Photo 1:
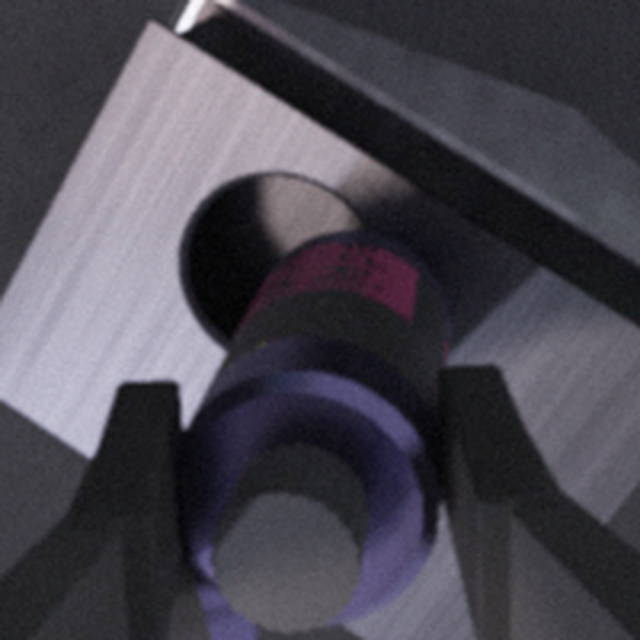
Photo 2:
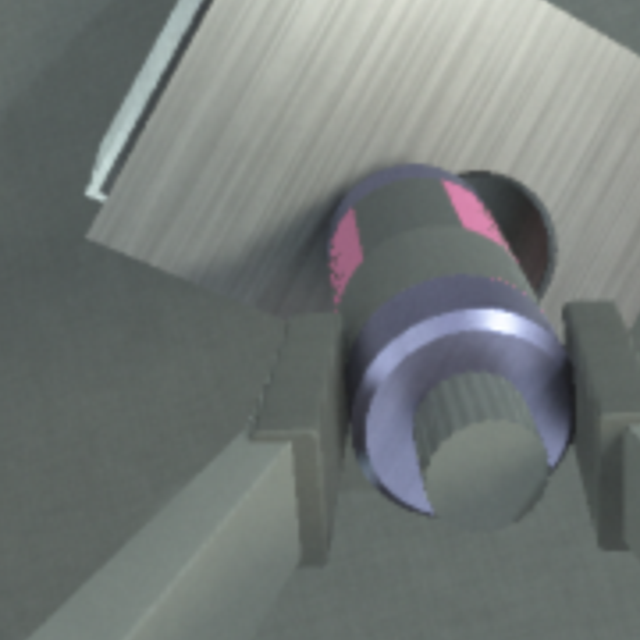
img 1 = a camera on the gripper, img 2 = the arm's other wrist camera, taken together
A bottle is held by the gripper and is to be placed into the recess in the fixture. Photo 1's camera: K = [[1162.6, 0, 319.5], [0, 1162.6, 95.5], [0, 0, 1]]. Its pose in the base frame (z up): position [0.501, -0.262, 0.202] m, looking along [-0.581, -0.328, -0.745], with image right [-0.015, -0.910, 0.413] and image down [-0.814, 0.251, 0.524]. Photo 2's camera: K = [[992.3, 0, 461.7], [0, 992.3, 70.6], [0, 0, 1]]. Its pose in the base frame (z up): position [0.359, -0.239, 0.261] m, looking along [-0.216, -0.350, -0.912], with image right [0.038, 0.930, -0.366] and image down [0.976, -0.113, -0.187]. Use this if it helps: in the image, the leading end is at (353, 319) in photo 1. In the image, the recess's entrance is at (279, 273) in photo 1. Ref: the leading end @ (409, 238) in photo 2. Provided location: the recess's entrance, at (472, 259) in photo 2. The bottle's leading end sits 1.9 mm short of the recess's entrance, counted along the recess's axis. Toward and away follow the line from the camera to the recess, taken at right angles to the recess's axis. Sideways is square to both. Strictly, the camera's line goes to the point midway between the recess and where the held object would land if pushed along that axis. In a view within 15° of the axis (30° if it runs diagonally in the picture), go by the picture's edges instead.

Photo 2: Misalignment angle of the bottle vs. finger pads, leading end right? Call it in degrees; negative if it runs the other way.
-8.7

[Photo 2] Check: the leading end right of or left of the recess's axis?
Left

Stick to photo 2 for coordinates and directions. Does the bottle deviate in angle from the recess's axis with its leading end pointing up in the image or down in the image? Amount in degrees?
Up, 4.1 degrees

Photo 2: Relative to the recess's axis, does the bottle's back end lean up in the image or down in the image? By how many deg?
Down, 4.1 degrees

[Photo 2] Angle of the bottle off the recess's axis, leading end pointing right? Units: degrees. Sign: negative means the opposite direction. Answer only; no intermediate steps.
5.2

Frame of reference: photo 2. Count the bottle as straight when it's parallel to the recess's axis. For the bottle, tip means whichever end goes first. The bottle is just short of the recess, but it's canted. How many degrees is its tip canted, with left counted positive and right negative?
-5.2°

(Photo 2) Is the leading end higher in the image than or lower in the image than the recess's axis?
Higher

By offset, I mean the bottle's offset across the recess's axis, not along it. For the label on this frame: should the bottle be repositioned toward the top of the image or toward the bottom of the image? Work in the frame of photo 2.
Bottom

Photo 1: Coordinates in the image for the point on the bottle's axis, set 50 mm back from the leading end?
(317, 445)

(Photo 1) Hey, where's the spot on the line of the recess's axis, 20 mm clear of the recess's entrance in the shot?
(249, 318)

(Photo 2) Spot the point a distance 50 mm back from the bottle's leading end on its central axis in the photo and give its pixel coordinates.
(450, 363)

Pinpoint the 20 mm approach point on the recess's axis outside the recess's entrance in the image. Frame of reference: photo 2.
(500, 294)

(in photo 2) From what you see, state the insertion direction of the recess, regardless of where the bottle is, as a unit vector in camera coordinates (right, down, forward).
[-0.27, -0.16, 0.95]

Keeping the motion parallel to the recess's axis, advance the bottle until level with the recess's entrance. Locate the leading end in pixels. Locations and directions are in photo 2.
(407, 235)

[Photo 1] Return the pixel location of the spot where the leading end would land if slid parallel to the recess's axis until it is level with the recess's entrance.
(355, 314)
